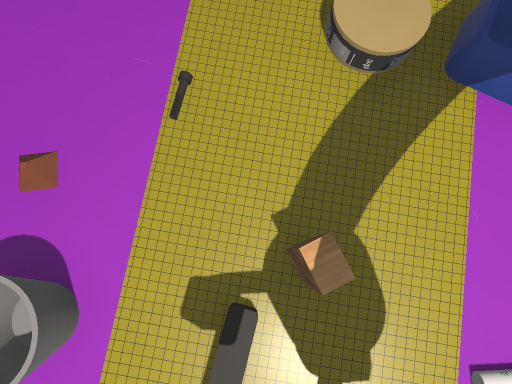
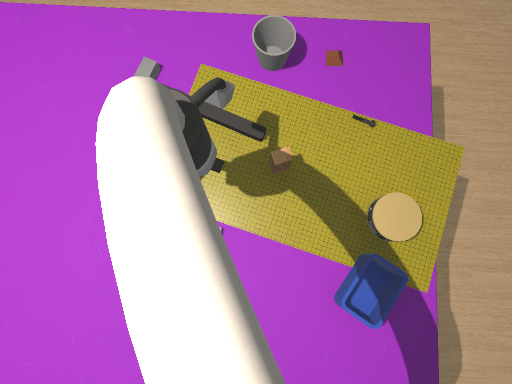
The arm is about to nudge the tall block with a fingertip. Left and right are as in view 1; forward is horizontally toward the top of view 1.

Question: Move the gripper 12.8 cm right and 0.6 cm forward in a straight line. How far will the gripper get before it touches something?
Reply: All the way
